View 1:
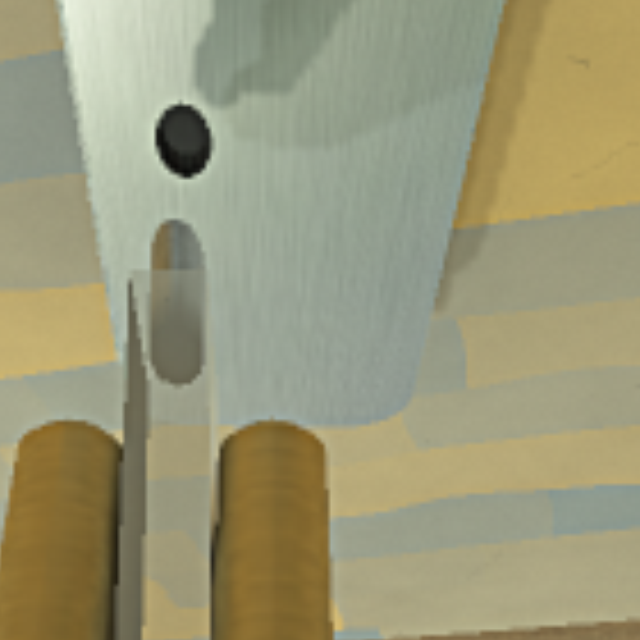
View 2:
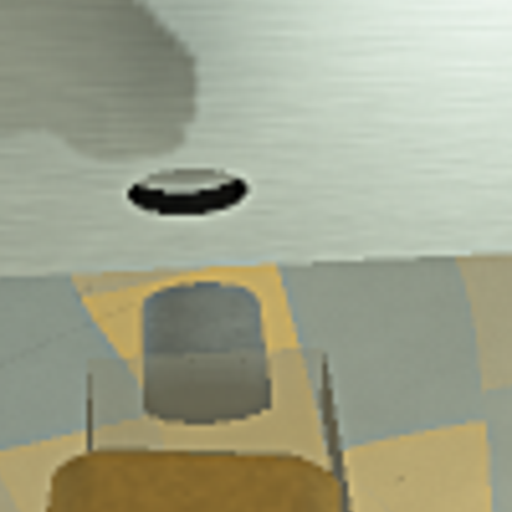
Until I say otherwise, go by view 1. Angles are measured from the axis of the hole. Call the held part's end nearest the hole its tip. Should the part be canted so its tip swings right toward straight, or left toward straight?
Right
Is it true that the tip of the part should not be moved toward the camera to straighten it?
No
